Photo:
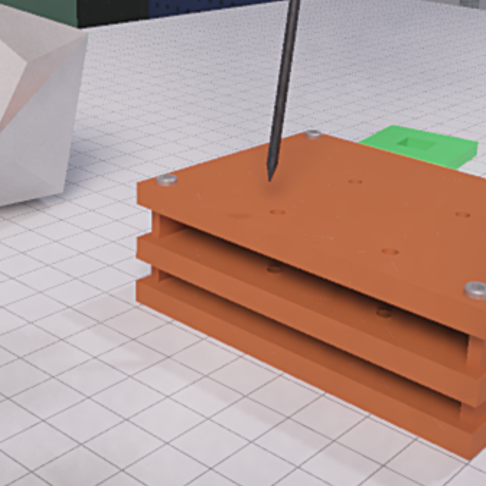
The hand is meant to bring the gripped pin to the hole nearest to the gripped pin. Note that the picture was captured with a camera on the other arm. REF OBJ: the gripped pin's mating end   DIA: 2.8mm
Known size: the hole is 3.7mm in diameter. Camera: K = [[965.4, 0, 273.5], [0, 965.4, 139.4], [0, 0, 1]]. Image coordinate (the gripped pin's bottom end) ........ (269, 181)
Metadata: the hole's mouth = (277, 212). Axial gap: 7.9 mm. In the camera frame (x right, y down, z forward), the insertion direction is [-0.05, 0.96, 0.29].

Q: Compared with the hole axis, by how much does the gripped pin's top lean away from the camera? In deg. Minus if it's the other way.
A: 13
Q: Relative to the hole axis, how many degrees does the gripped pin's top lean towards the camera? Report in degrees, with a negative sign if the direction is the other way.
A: -13
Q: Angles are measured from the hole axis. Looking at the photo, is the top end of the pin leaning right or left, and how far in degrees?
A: Right, 5°
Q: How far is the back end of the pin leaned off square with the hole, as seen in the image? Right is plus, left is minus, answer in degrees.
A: 5°
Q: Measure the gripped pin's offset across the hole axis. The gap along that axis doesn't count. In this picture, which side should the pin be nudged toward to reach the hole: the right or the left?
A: It should be nudged toward the right.
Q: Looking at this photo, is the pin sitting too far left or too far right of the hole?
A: It's sitting too far left.
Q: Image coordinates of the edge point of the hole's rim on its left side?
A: (269, 211)
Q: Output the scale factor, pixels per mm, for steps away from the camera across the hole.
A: 1.5
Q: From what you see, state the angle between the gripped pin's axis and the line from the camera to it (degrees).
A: 83 deg
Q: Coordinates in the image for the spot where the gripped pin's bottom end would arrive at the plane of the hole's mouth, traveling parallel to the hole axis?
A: (268, 212)
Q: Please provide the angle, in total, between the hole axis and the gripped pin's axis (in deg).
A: 14 deg
